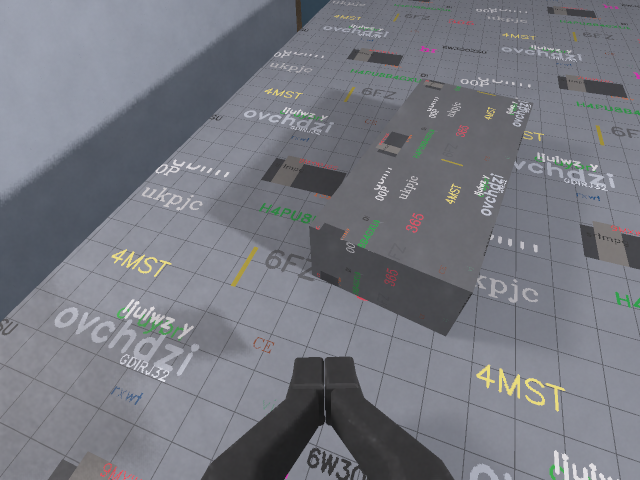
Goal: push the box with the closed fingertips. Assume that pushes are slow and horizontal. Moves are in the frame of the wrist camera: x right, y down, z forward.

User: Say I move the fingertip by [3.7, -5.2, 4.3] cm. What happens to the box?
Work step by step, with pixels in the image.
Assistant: The push goes from [324, 375] to [398, 236].
In the image, it goes mostly up.
The center of mass is at [432, 181]. Projected to the push's height, it's at [436, 166].
The push's line passes through the center of mass.
Pushing up, through the center of mass, slides it with almost no turn.
Answer: It slides along with almost no turn.

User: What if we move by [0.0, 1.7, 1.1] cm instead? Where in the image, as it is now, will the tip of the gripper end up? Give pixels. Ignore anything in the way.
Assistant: [323, 407]
